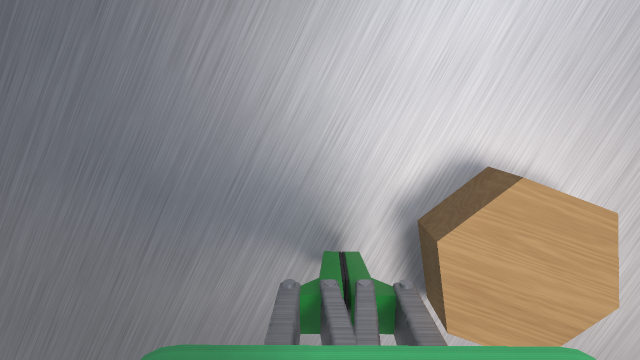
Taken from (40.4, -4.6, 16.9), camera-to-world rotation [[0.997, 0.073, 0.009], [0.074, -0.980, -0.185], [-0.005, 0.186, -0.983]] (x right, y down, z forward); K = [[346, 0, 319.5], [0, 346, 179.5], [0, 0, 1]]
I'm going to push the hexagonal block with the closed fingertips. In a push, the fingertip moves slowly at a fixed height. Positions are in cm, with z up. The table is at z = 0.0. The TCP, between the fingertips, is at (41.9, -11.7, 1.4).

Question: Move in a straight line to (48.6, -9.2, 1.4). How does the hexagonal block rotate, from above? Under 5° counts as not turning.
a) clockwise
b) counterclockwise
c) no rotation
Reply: a

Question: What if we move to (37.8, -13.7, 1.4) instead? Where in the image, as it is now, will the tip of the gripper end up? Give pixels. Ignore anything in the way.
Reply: (254, 298)
